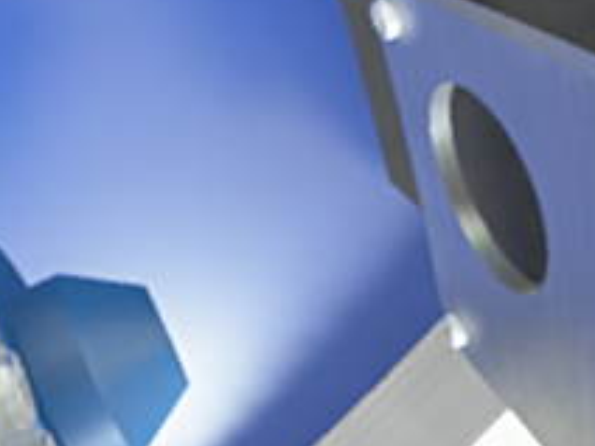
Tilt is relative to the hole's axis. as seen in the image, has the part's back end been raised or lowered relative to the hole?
it's been lowered.
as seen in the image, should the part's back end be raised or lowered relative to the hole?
it should be raised.
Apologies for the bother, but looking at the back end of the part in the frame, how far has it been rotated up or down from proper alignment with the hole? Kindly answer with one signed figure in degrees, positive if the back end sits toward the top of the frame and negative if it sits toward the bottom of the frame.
-3°
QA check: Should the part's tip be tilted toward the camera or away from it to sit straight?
The tip should be tilted 2° away from the camera.
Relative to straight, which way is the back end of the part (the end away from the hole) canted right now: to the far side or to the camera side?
Far side
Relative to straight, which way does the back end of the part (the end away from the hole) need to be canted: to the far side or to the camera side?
Camera side
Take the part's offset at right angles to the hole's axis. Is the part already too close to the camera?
No
